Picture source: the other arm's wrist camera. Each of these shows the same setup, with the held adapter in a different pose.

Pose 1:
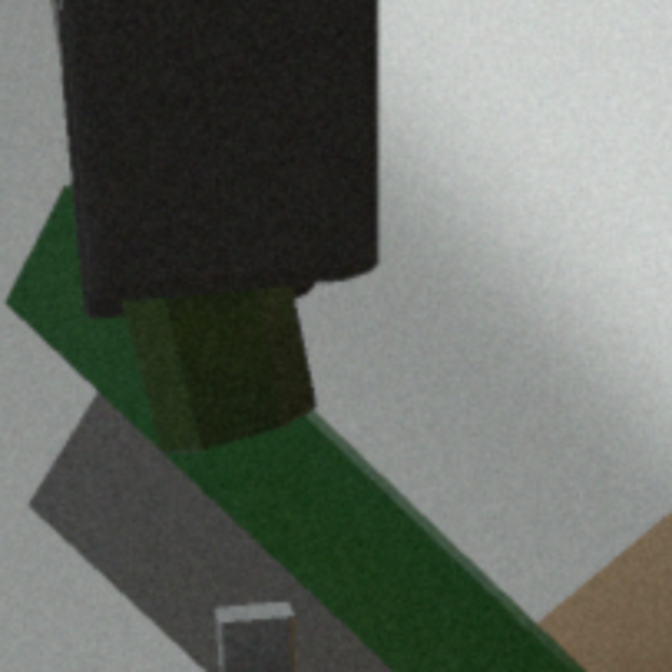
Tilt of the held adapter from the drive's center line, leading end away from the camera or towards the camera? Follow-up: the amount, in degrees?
3° away
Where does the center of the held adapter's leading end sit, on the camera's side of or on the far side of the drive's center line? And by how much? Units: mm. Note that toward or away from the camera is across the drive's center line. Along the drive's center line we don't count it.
4 mm to the far side
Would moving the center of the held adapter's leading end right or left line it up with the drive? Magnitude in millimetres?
0 mm
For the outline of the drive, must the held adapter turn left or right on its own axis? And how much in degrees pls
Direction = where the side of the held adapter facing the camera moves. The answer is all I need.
1° right

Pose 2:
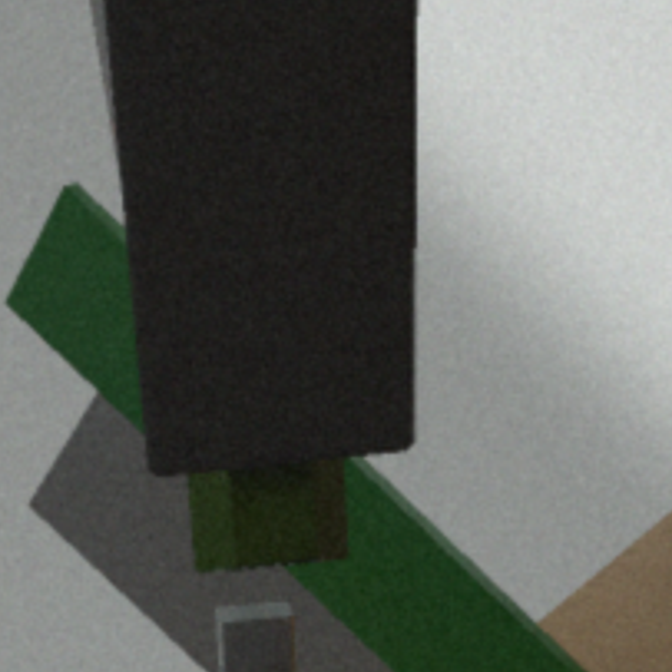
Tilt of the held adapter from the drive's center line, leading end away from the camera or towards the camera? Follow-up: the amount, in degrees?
10° towards
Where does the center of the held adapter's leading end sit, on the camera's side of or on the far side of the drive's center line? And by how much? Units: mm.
4 mm to the far side
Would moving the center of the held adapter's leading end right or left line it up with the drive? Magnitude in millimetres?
2 mm left
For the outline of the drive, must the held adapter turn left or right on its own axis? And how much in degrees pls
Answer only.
0°

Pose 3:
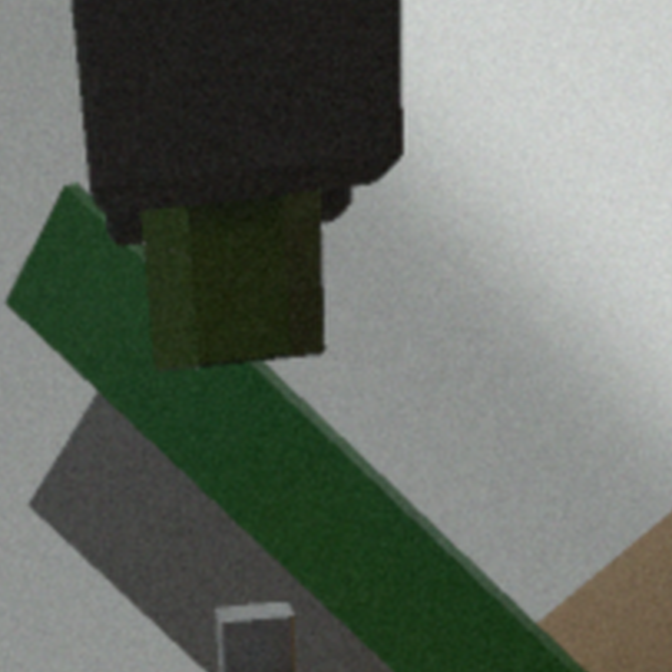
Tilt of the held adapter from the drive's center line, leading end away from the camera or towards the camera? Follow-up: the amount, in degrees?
0°
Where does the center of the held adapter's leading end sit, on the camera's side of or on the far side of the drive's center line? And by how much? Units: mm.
0 mm
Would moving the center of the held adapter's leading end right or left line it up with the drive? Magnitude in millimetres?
0 mm
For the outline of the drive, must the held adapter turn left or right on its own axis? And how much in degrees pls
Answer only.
0°

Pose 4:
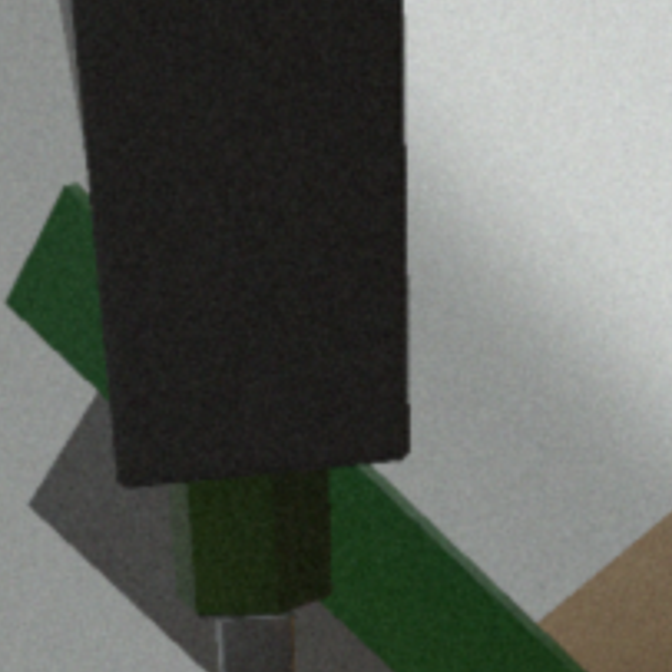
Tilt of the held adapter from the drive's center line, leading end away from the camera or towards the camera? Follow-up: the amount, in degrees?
4° away
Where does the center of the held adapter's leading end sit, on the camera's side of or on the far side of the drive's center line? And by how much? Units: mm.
0 mm
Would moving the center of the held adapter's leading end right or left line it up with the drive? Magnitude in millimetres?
0 mm
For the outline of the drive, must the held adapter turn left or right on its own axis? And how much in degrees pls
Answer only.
17° right

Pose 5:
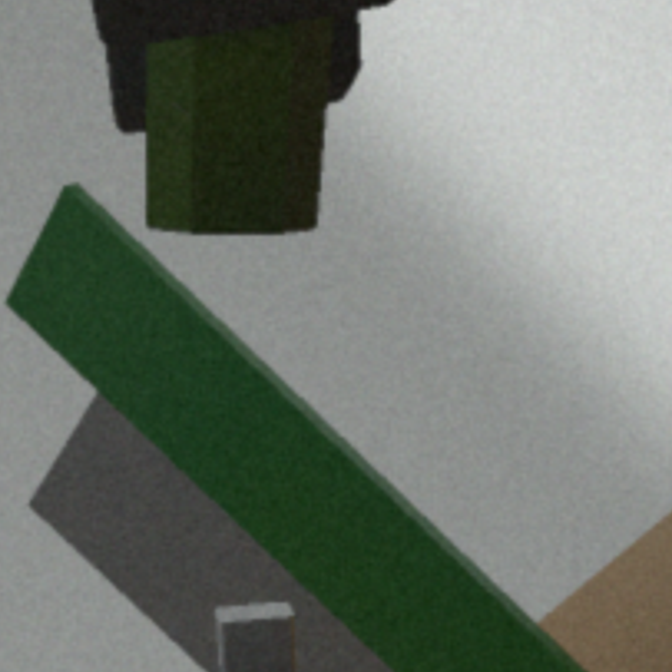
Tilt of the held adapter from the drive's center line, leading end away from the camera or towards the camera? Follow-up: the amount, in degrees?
9° away
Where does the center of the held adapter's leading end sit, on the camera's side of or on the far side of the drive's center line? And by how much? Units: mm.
4 mm to the far side
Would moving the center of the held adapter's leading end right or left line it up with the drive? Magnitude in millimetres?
0 mm
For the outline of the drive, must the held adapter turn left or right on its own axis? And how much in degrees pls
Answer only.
0°

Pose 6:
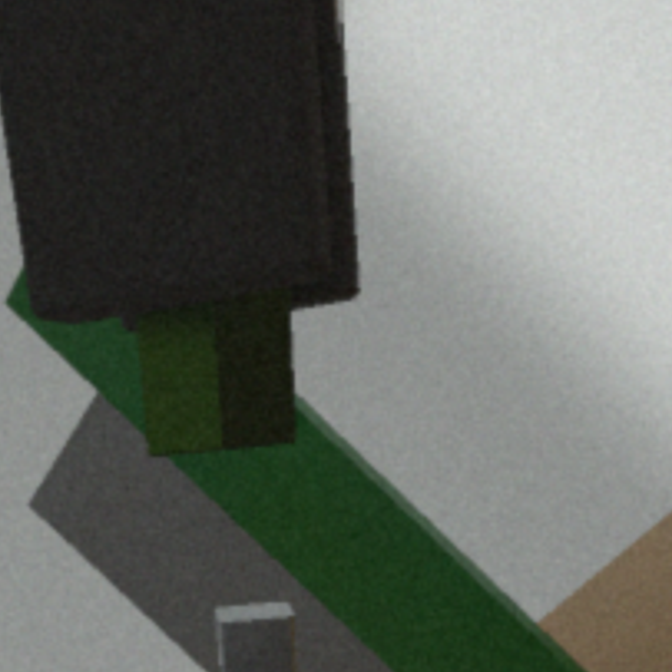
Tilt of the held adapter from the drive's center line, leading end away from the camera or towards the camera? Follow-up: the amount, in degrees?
3° towards
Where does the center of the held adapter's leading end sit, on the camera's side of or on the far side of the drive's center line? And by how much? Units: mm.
0 mm
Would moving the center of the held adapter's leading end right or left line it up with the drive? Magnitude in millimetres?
2 mm right
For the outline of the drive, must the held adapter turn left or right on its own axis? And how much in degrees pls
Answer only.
32° right

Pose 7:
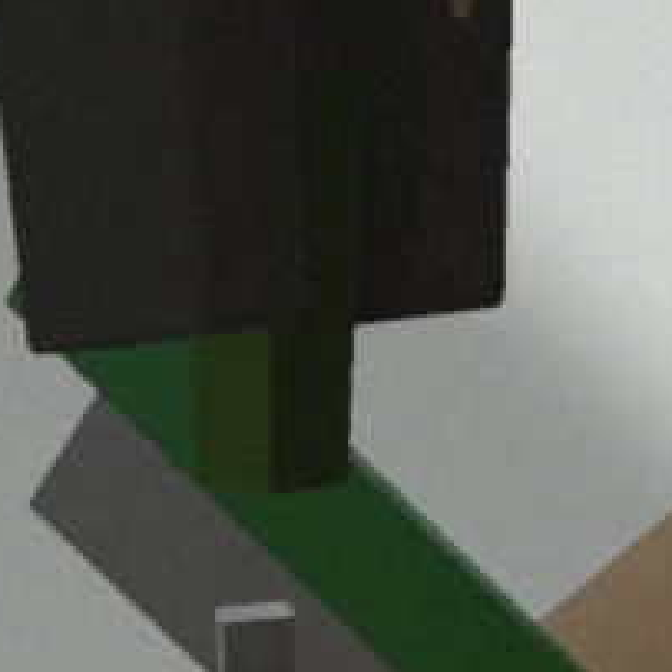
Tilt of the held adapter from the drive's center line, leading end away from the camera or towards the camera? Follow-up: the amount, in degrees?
9° away
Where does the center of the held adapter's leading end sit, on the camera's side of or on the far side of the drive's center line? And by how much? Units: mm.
2 mm to the camera's side
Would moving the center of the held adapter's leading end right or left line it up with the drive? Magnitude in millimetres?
2 mm left

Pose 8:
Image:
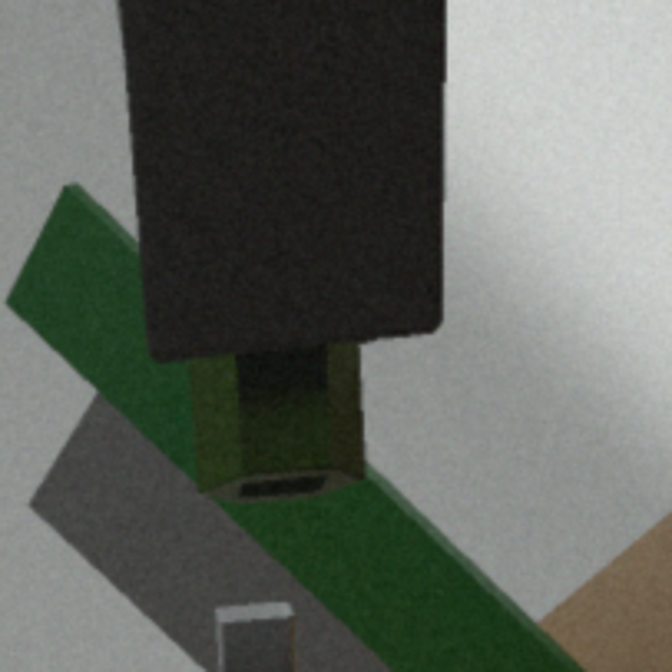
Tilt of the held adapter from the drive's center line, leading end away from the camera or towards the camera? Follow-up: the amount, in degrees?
16° towards
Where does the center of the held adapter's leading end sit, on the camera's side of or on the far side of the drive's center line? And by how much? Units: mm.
2 mm to the camera's side
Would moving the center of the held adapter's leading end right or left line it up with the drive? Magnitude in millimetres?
3 mm left
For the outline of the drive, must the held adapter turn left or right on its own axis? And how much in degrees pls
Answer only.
0°
